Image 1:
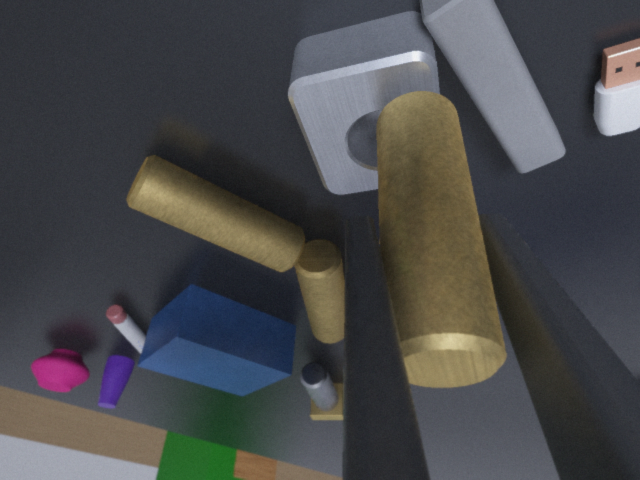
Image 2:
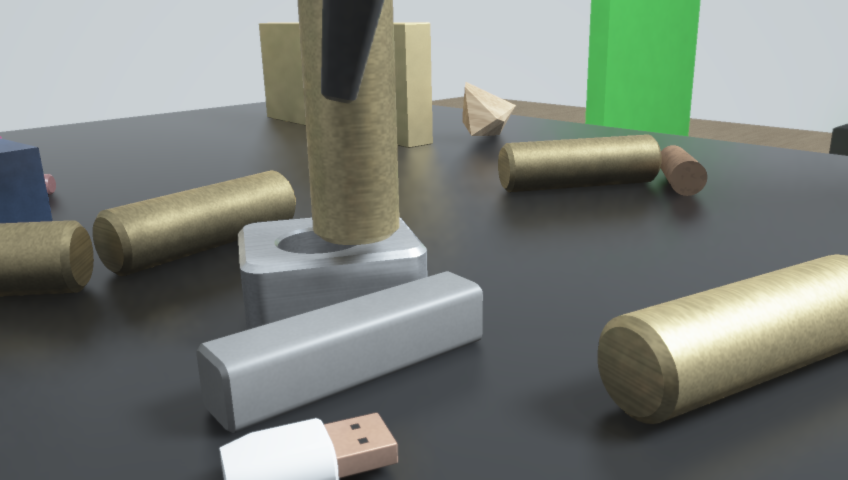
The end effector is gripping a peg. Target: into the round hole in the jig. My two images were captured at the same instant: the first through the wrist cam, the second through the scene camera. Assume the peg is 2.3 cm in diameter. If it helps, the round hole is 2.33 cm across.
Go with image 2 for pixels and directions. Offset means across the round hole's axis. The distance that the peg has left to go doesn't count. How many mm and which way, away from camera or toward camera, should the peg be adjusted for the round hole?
9.6 mm away from the camera.
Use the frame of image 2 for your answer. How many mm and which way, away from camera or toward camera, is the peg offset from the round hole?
9.6 mm toward the camera.
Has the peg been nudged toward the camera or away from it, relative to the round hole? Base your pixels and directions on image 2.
Toward it
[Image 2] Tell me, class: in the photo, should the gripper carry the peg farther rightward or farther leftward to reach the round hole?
It should carry it farther leftward.
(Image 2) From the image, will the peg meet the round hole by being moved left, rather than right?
Yes
